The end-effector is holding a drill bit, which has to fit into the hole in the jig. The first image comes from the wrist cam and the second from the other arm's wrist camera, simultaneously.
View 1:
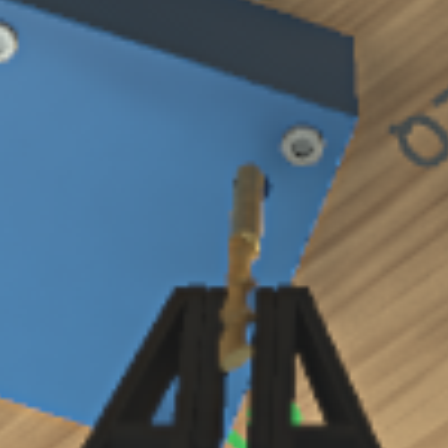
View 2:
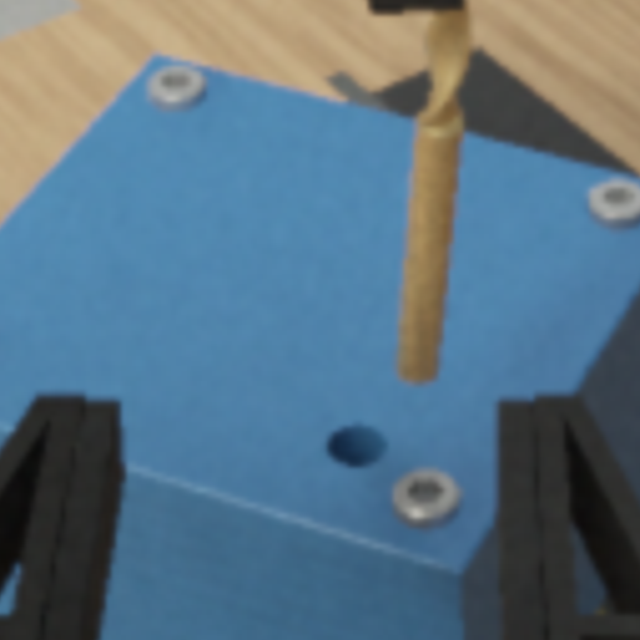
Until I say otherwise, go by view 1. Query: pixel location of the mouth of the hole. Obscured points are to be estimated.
[251, 187]
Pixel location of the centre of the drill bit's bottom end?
[249, 176]
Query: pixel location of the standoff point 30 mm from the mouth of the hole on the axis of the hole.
[242, 294]
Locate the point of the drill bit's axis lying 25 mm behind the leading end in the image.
[244, 247]
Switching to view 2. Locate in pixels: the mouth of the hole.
[356, 445]
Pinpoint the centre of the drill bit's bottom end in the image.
[416, 372]
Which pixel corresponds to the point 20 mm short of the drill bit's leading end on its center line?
[435, 170]
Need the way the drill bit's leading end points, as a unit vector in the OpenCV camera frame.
[-0.07, 0.74, 0.67]
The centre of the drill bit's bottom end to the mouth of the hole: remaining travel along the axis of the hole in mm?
8.1 mm
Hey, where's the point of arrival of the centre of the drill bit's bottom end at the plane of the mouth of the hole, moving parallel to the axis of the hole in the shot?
[419, 449]
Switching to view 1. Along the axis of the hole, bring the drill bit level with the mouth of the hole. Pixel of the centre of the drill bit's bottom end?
[251, 150]
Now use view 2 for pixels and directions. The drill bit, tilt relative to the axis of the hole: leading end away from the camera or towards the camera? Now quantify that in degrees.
away, 1°
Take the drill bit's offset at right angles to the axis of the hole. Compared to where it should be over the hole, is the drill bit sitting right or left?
right
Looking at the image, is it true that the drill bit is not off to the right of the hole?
No
